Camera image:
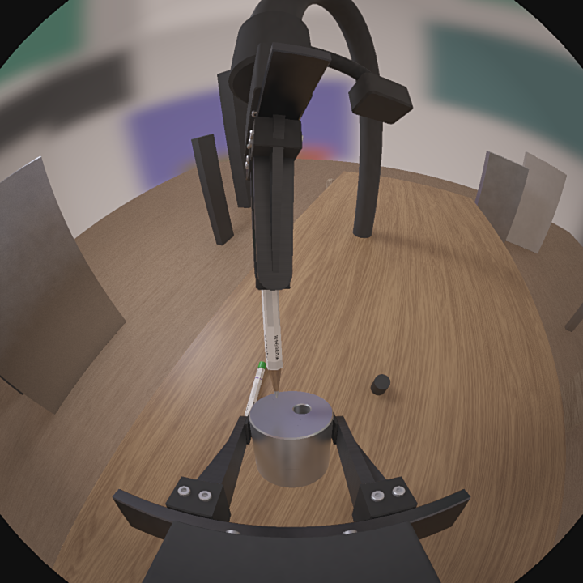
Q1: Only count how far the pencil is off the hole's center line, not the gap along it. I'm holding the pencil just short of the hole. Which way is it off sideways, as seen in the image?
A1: Left.
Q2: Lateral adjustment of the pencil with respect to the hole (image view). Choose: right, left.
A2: Right
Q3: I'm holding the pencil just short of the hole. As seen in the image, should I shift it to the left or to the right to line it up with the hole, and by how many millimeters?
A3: To the right, 14 mm
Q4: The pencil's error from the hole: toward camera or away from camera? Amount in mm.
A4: Toward camera, 2 mm.
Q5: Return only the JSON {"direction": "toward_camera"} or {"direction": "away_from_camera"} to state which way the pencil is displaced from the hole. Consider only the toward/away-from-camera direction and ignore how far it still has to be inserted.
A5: {"direction": "toward_camera"}
